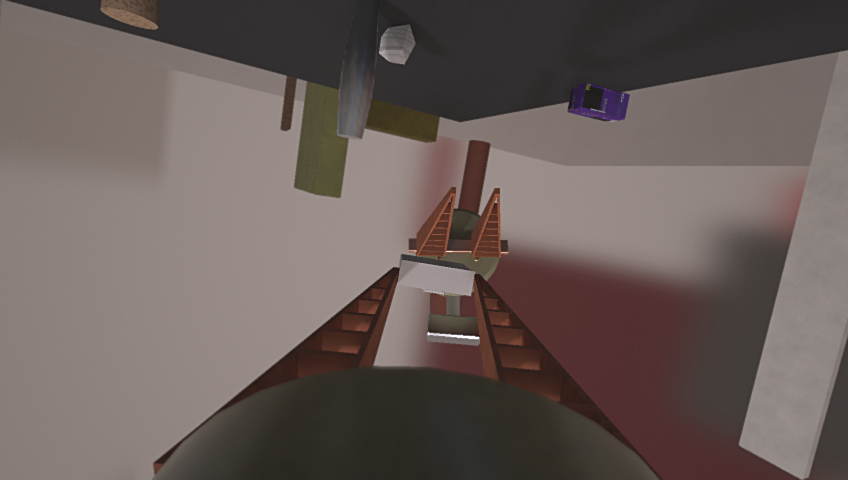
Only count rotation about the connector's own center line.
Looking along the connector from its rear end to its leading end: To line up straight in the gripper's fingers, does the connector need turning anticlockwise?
Yes
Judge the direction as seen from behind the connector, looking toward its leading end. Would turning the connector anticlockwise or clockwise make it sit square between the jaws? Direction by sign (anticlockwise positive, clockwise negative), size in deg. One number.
+6.2
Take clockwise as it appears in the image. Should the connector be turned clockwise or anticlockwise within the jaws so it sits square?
Anticlockwise
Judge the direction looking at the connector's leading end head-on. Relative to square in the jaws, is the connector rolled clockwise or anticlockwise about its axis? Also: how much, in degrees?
Anticlockwise, 6.2°
